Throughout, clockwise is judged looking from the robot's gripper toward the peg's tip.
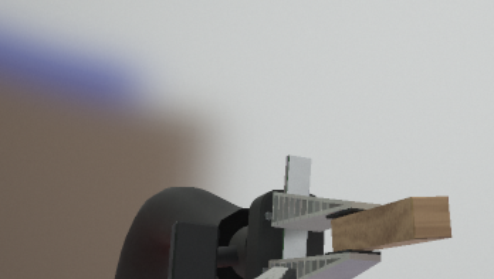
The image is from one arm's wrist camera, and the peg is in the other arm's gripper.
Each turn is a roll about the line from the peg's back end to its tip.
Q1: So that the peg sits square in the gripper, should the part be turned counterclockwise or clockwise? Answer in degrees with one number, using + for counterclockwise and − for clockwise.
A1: 6

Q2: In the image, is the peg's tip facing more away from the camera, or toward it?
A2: Toward
